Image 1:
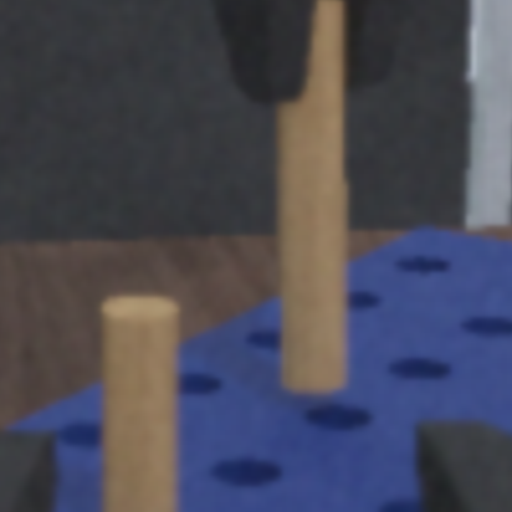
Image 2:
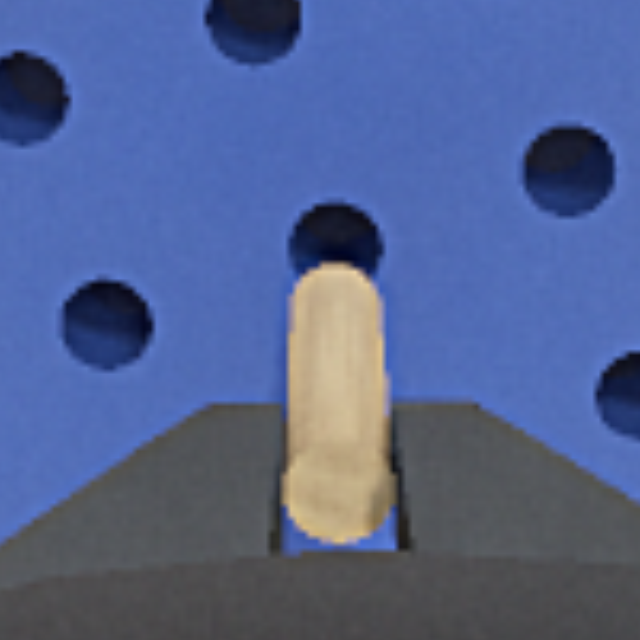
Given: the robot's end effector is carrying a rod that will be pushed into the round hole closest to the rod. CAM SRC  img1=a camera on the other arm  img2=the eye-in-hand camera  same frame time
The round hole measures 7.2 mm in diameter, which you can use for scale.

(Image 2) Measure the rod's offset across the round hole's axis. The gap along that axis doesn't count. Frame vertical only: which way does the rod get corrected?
Toward the top
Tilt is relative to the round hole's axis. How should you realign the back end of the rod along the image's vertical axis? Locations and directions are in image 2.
Tilt it up
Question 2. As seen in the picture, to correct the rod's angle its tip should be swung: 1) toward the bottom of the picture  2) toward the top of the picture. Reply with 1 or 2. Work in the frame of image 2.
1
